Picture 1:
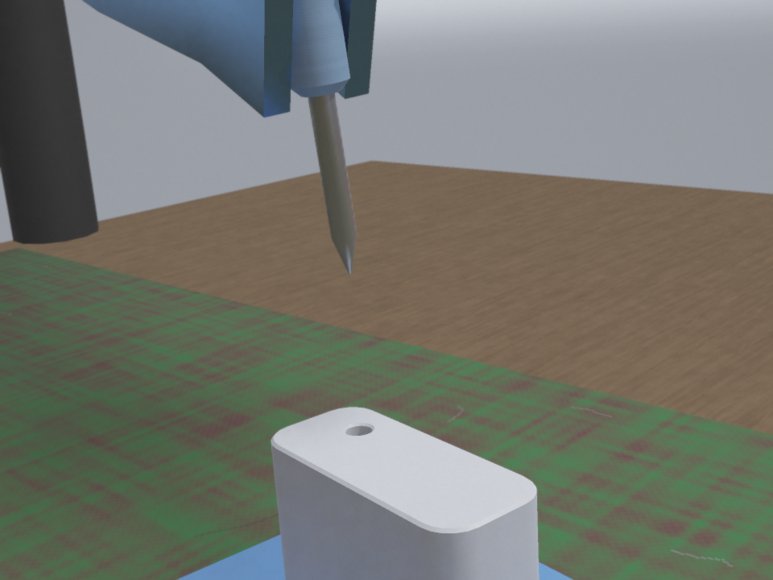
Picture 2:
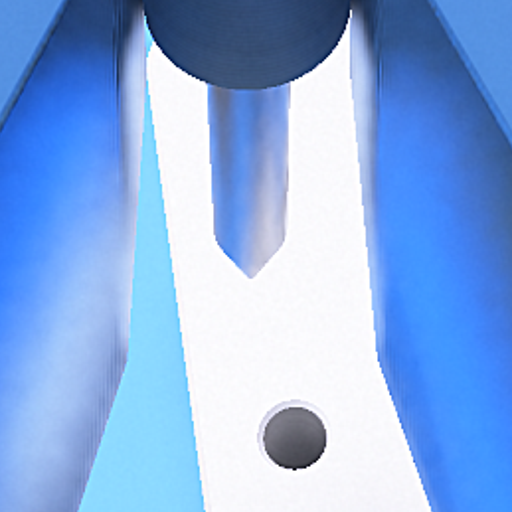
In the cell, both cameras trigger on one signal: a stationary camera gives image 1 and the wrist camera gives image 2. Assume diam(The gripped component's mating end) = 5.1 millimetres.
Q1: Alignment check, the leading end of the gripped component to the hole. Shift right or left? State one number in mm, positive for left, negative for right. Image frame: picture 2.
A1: 0

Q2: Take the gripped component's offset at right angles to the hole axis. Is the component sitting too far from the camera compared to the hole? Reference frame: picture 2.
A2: Yes

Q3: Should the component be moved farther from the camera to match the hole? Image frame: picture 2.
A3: No

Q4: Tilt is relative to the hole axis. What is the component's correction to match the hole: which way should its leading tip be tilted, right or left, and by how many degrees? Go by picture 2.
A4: Right, 5 degrees

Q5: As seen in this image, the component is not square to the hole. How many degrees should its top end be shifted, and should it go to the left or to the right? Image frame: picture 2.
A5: 5 degrees, to the left
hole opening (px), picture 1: [358, 429]
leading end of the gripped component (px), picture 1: [350, 272]
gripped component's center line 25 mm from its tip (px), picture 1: [329, 146]
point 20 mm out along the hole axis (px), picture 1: [351, 336]
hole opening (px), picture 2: [294, 436]
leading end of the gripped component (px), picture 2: [250, 274]
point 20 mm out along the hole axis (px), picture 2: [273, 350]
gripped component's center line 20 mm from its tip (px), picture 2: [249, 143]
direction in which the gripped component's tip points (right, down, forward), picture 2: [0.02, 0.58, 0.82]
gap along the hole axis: 33 mm
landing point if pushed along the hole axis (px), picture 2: [289, 429]
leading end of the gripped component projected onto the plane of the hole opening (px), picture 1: [362, 429]
